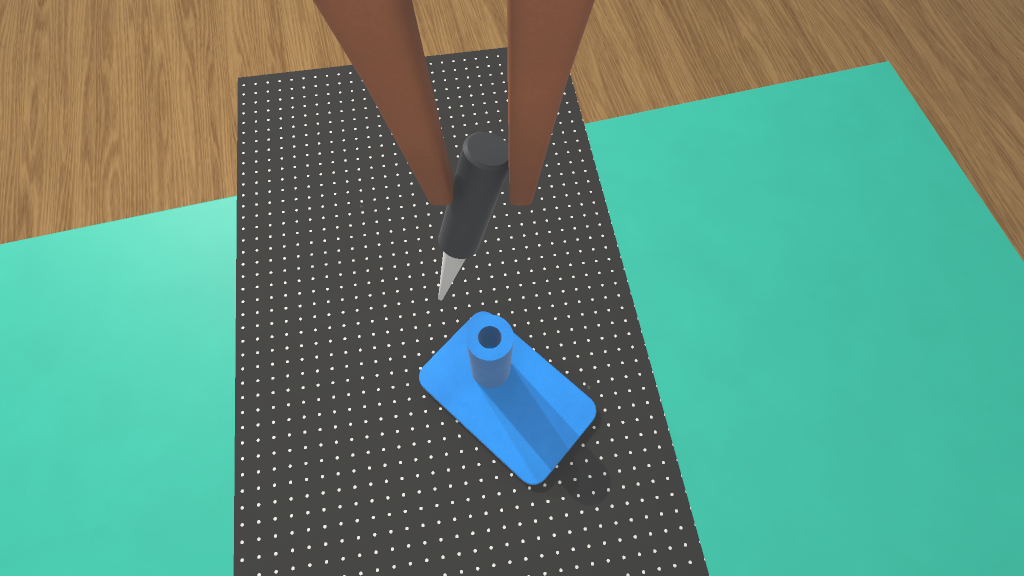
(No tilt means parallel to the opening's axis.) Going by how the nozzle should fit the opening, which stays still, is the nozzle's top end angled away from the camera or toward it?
The top end is angled 6 degrees away from the camera.

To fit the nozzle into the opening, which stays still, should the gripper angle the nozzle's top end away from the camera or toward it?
Angle the top end 6 degrees toward the camera.

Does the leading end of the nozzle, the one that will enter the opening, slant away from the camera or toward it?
toward

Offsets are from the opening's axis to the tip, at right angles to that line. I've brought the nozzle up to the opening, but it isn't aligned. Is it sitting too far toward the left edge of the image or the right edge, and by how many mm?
The left edge, 20 mm

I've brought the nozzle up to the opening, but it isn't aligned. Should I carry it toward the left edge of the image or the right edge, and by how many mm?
The right edge, 20 mm

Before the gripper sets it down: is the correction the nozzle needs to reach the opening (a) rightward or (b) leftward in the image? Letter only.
a

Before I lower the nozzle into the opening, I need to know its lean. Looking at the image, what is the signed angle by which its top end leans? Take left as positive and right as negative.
-15°

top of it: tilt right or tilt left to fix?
left

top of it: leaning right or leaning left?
right

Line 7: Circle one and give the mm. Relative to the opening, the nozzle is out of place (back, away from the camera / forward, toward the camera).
Forward, toward the camera, 6 mm
